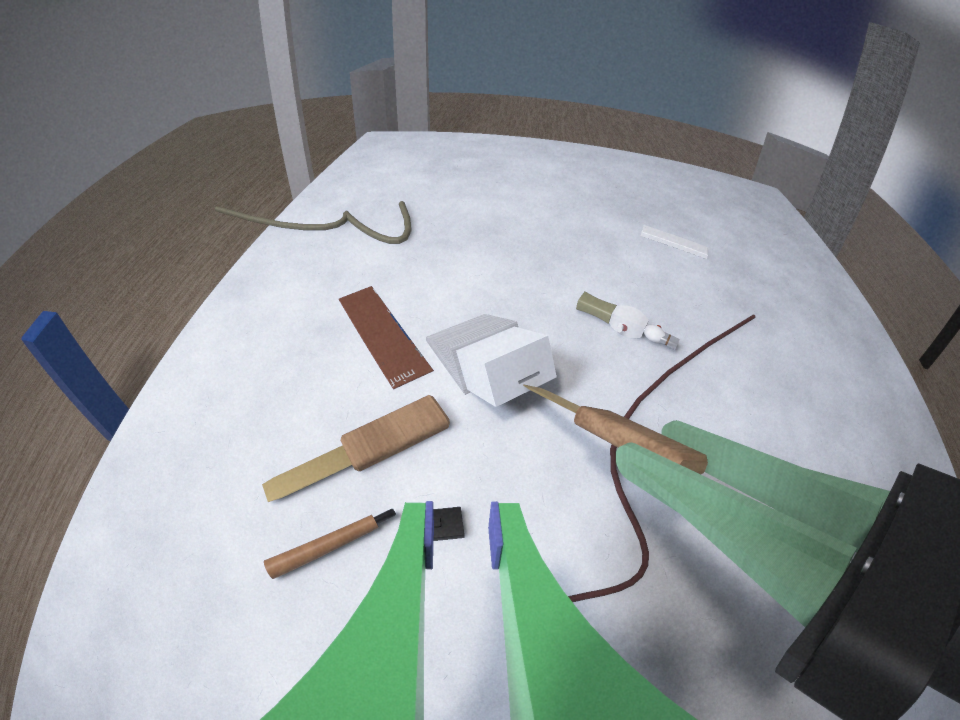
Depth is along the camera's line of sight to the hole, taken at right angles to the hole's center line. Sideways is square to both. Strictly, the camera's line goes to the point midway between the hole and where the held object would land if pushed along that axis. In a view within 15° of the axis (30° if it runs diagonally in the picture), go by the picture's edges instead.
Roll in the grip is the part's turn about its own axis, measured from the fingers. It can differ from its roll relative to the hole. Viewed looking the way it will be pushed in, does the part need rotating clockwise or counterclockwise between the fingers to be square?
counterclockwise

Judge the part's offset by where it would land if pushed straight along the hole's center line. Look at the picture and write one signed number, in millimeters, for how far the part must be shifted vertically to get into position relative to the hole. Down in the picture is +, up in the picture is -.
-4 mm

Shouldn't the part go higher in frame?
Yes

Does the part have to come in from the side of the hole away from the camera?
Yes

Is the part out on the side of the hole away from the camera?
Yes

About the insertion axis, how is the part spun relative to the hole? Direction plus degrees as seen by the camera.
CW 33.5°
